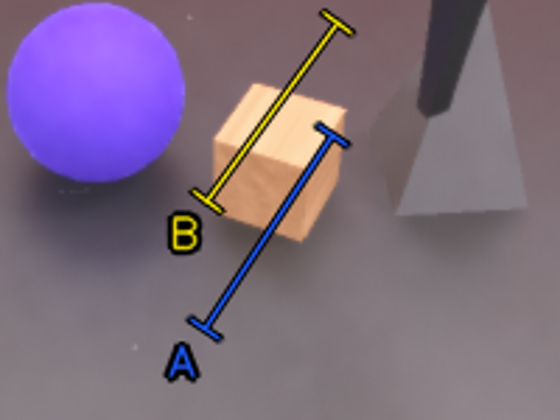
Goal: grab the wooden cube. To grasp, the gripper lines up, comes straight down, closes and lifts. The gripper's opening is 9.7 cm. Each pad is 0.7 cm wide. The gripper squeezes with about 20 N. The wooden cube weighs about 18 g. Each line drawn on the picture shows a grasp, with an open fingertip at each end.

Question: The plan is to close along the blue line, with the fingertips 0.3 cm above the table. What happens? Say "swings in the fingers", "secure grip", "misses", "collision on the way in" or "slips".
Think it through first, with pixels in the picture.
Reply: Open fingertips: (204, 329) and (332, 135)
Way in: clear.
The fingers overlap it by 2.8 cm from their tips.
Width at the pads: 3.1 cm
Once gripped, the pads press on it about 5° from head-on.
Weight: about 18 g
Center of mass: (278, 161), 0.6 cm horizontally from the middle of where it's gripped
The pads can hold that.
Answer: secure grip
